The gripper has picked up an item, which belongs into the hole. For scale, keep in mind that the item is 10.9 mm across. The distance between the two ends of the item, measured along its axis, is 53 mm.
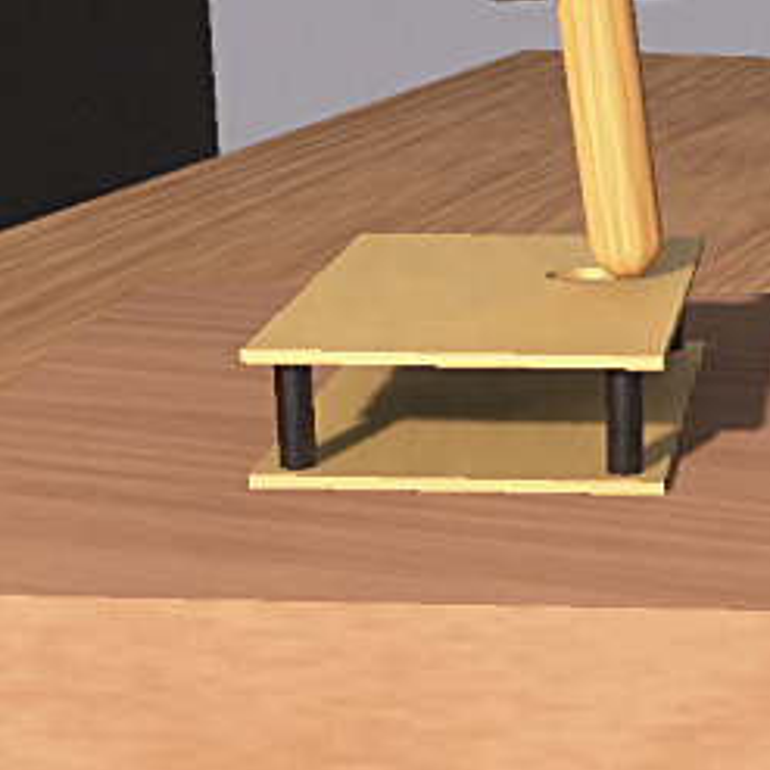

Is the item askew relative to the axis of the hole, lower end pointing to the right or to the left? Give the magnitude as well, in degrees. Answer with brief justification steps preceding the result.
Lower end at (630, 276)
30 mm back along its center line: (603, 68)
If it were straight, that would be at (628, 65)
The difference has a component of 25.0 px to the left
At about 7.01 px/mm, that's 25.0 / 7.01 = 3.6 mm
Its upper end leans asin(3.6 / 30) = 7° that way, so its lower end points to the right
=> 7 degrees right
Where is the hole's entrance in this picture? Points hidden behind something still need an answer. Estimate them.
(585, 274)
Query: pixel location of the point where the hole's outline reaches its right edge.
(624, 274)
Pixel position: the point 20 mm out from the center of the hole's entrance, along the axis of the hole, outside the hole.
(582, 136)
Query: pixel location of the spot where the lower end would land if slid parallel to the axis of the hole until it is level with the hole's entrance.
(630, 278)
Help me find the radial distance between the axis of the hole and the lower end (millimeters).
7.2
